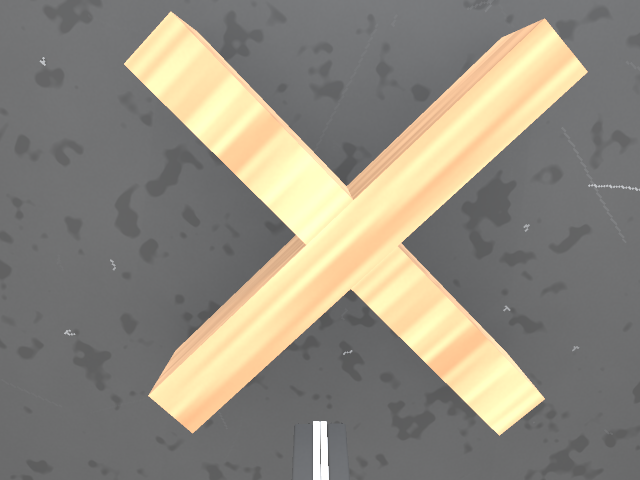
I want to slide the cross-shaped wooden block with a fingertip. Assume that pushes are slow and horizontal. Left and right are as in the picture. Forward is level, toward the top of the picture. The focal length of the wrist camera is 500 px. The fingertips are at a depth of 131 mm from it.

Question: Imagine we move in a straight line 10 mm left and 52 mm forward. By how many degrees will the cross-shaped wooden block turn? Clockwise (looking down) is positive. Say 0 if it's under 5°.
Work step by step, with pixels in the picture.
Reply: The push goes from (320, 435) to (277, 241).
In the picture, it goes mostly up.
The center of mass is at (348, 233). Projected to the push's height, it's at (349, 237).
The push's line passes left of the center of mass.
Pushing up, left of the center of mass, turns it clockwise.
Answer: 23
